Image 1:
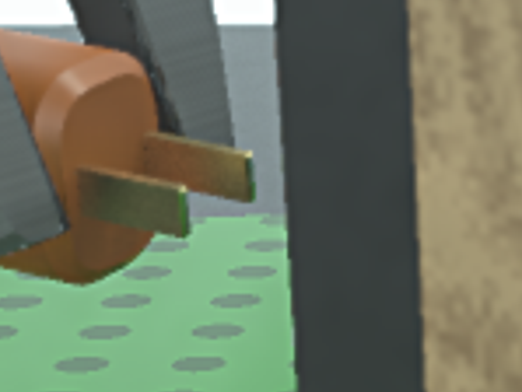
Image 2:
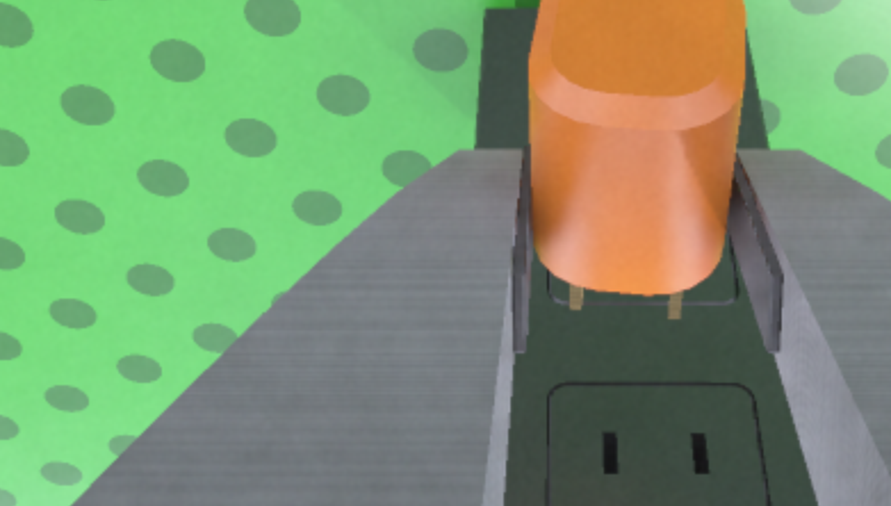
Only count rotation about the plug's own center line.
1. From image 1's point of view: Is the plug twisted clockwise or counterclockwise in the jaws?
Counterclockwise
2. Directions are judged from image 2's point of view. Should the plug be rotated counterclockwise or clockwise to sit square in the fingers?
Counterclockwise
